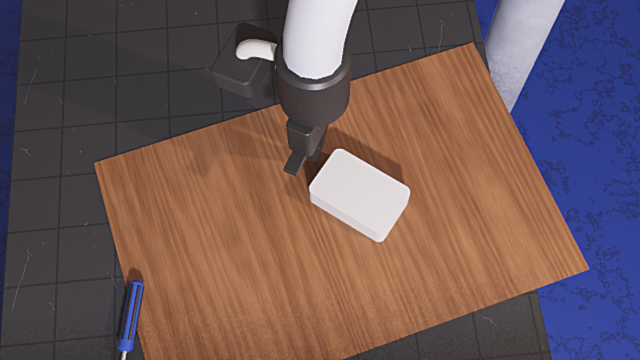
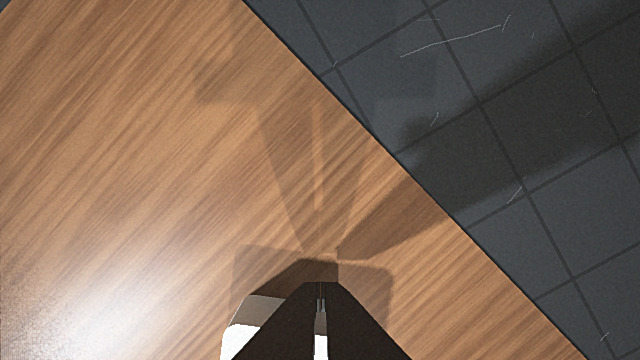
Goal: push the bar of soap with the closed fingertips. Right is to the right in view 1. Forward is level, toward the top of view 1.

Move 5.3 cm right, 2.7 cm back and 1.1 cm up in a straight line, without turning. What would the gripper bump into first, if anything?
The bar of soap
